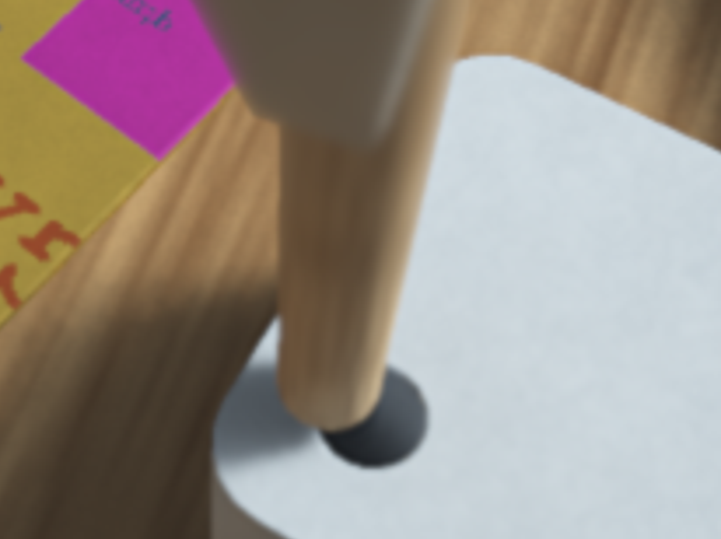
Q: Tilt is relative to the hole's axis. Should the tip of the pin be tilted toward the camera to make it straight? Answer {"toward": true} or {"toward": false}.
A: {"toward": true}
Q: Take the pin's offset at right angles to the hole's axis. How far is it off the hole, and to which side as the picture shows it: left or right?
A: 4 mm to the left
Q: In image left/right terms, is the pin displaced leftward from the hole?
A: Yes
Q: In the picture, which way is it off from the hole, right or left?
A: left
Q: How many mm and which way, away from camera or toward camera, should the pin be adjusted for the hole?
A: 1 mm toward the camera.
